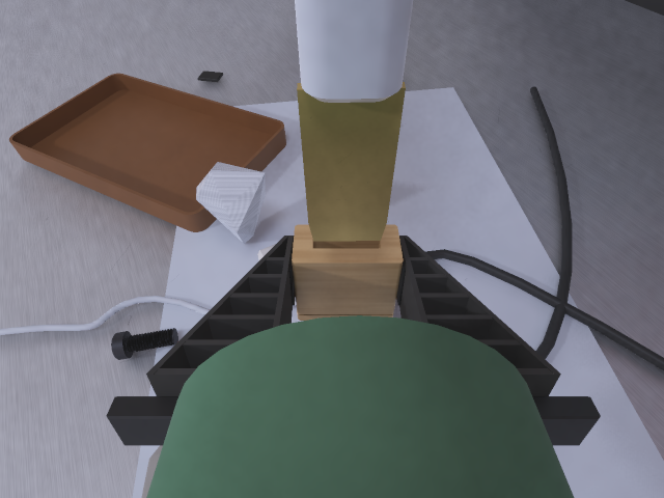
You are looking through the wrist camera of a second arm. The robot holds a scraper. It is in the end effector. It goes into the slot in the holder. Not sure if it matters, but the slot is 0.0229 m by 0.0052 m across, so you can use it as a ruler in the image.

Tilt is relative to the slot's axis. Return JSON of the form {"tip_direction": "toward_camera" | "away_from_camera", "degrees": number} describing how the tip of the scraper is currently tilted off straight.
{"tip_direction": "away_from_camera", "degrees": 7}

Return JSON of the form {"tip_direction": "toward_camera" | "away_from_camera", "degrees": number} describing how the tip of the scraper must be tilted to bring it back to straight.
{"tip_direction": "toward_camera", "degrees": 7}

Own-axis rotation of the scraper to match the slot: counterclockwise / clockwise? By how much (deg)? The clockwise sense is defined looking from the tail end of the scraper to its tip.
0 deg

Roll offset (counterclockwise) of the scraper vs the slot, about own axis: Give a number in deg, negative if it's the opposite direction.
0

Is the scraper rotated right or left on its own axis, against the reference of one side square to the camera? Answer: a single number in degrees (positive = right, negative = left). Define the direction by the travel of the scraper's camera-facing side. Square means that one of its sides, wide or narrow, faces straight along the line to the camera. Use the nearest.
2

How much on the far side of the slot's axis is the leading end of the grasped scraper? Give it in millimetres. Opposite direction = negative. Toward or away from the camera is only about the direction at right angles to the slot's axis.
-19.8

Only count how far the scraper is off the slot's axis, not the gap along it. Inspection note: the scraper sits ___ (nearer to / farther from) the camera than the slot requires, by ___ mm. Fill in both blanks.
Nearer to, 19.8 mm
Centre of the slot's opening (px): (346, 243)
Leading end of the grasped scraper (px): (347, 239)
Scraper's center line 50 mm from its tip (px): (351, 61)
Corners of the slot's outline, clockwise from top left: (313, 237), (380, 237), (381, 248), (312, 248)
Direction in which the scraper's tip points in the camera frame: [0.01, 0.60, 0.80]
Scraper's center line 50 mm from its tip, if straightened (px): (354, 46)
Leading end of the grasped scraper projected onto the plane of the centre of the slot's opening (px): (345, 288)
